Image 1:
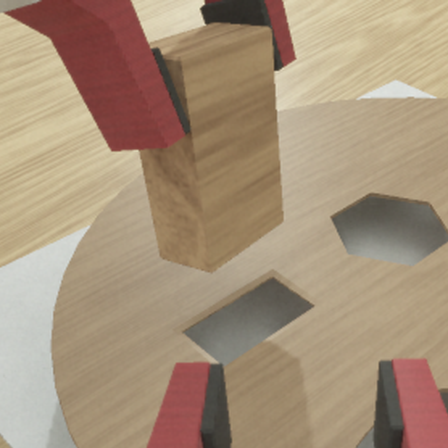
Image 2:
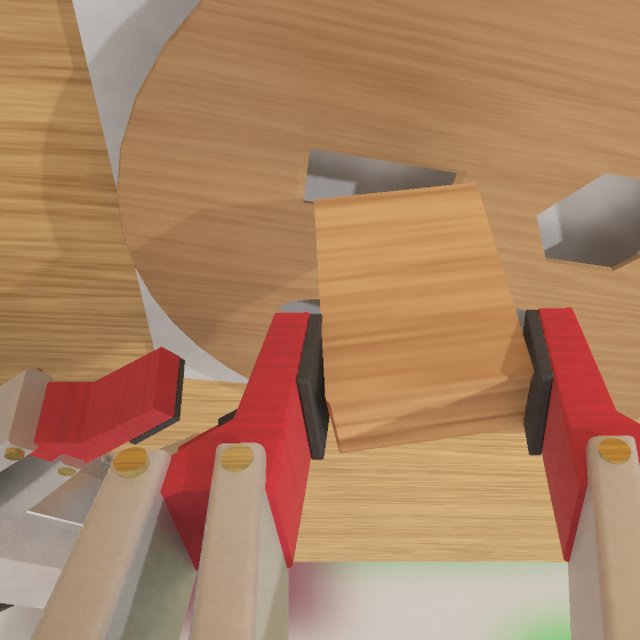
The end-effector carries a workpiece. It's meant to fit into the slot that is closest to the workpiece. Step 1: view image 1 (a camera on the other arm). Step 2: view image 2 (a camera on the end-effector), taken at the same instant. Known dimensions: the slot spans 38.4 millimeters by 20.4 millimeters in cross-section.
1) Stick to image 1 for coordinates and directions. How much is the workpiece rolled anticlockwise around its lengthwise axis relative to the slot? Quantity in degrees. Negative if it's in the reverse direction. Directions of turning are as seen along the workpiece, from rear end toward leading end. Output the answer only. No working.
14
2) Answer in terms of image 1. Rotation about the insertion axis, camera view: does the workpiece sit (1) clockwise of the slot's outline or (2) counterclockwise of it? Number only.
2
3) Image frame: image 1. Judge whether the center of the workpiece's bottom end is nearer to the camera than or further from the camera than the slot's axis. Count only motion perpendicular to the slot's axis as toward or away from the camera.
Further
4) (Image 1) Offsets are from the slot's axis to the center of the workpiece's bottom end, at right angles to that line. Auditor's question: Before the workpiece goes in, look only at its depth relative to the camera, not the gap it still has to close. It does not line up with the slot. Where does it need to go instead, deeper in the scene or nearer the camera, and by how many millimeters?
Nearer the camera, 11.9 mm
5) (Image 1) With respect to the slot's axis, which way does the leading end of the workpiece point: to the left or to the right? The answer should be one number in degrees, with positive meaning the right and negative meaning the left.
2
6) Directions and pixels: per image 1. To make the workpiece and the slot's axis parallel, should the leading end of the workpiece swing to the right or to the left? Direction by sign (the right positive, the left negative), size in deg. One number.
-2
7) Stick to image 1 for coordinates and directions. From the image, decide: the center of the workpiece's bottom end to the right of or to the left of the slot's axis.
Left
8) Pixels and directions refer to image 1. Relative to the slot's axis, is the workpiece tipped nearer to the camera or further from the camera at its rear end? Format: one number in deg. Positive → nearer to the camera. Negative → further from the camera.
-11
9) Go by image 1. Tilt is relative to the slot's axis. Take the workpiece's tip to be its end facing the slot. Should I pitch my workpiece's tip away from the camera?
Yes.
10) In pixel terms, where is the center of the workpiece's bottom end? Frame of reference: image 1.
[224, 240]
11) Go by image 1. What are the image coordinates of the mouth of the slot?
[249, 316]
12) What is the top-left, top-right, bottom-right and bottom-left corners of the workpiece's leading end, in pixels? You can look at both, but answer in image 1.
[164, 259], [236, 213], [281, 223], [211, 273]
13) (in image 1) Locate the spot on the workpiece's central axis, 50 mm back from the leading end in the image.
[201, 59]
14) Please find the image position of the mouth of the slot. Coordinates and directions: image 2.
[378, 190]
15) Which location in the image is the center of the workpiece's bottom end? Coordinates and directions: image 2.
[397, 220]
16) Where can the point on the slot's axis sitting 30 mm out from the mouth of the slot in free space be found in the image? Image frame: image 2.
[375, 281]
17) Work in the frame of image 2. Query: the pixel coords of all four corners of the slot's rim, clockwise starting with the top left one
[309, 150], [457, 175], [437, 224], [303, 204]
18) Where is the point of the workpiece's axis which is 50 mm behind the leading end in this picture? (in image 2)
[428, 395]
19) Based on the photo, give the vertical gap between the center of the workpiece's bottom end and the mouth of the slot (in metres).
0.0207 m
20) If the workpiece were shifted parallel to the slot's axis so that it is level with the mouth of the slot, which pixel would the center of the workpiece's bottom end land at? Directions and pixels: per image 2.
[398, 157]
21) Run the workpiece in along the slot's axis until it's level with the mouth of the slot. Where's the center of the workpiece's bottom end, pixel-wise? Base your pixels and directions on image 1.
[229, 292]
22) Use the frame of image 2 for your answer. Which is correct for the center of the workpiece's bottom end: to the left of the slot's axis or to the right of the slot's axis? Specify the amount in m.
Right, 0.0050 m
